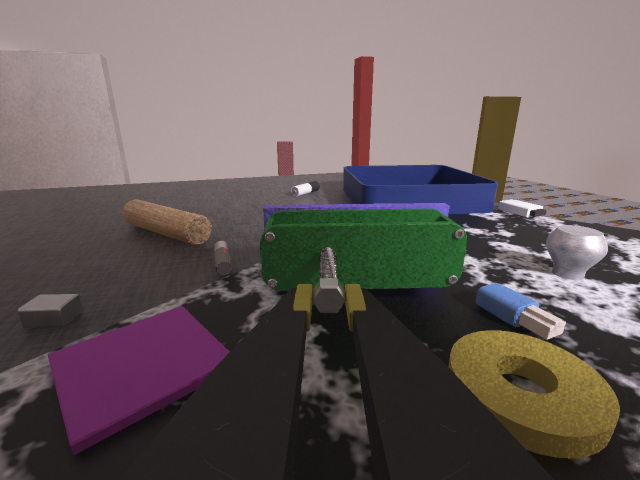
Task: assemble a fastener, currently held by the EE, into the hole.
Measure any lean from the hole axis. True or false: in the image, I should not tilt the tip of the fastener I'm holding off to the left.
False
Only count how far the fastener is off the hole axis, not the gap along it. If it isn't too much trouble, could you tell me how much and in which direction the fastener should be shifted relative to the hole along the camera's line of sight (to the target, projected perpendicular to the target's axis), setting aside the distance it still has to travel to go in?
2.9 mm away from the camera
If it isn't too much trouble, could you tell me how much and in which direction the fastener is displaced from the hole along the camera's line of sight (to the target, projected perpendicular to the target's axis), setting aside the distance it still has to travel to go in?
2.9 mm toward the camera
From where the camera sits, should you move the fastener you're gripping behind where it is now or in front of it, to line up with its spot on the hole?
Behind
